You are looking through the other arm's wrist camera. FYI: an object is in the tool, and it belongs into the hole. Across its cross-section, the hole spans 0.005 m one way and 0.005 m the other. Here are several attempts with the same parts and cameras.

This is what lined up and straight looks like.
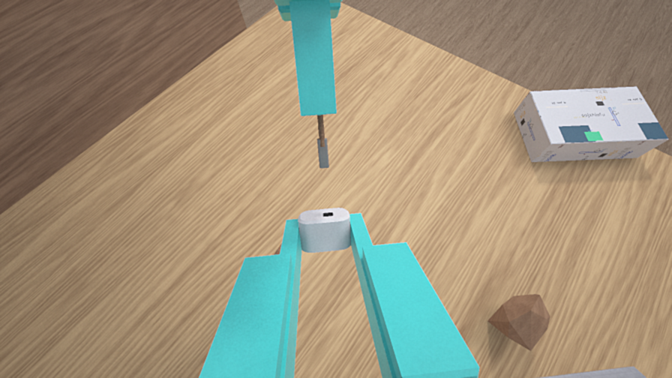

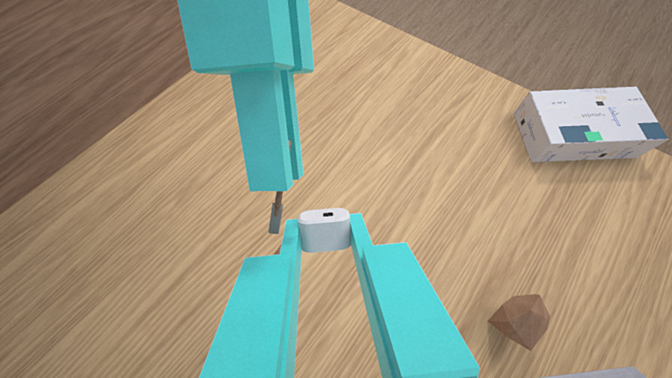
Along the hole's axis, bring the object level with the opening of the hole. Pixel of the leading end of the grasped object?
(274, 232)

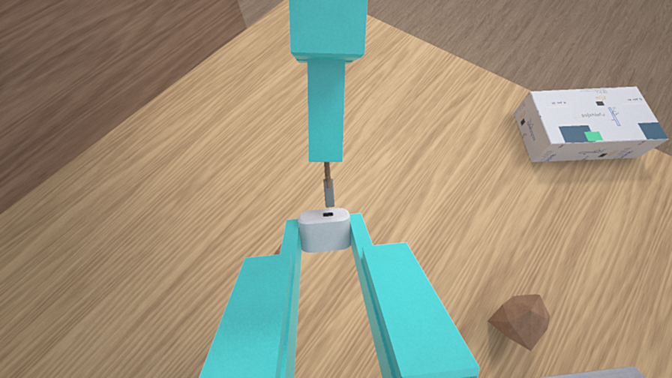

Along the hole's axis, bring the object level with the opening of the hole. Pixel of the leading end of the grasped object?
(330, 214)

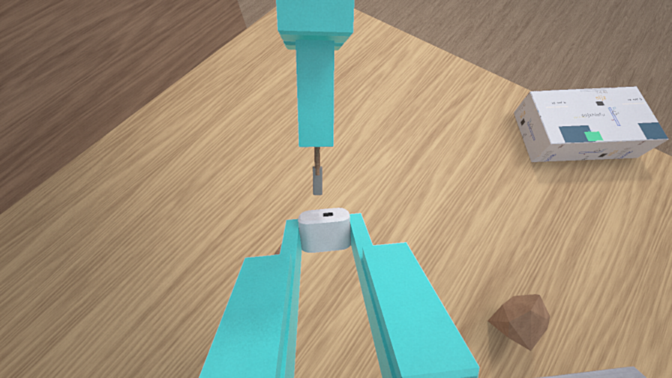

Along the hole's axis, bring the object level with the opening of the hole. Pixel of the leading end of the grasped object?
(319, 215)

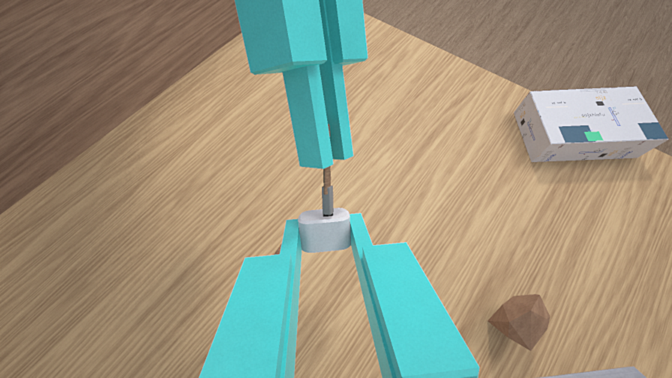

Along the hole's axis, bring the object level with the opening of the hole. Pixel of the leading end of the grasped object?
(328, 217)

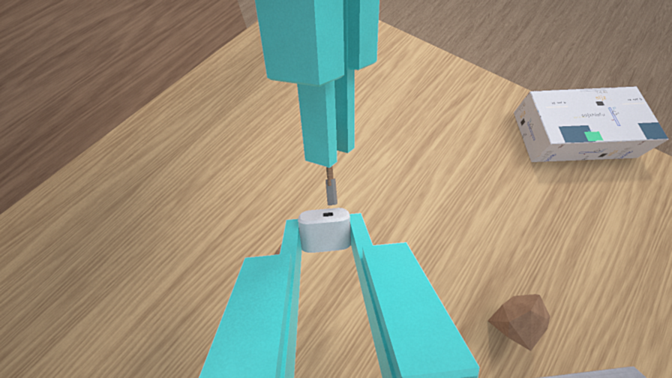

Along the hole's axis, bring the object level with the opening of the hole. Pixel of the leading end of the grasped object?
(332, 208)

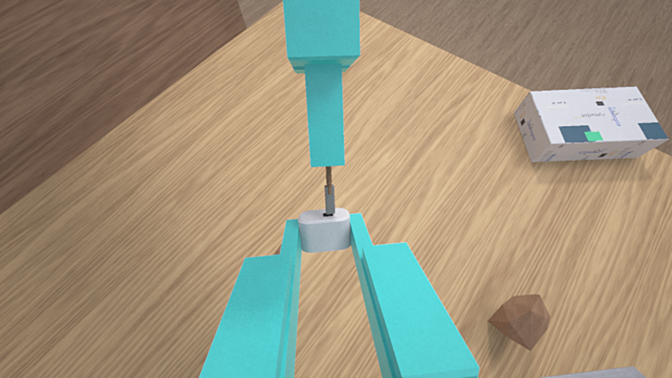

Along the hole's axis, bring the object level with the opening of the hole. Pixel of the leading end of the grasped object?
(330, 216)

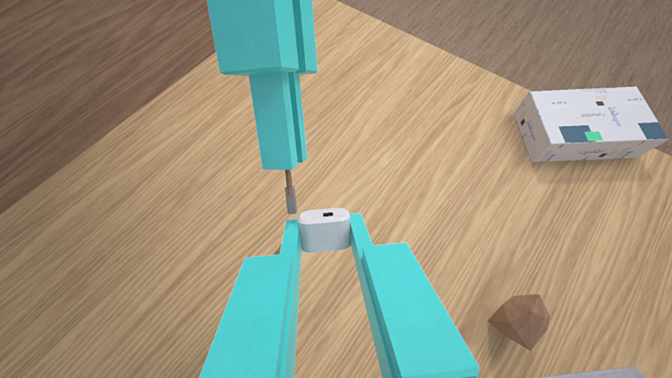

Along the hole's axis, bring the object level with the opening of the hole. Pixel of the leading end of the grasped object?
(292, 214)
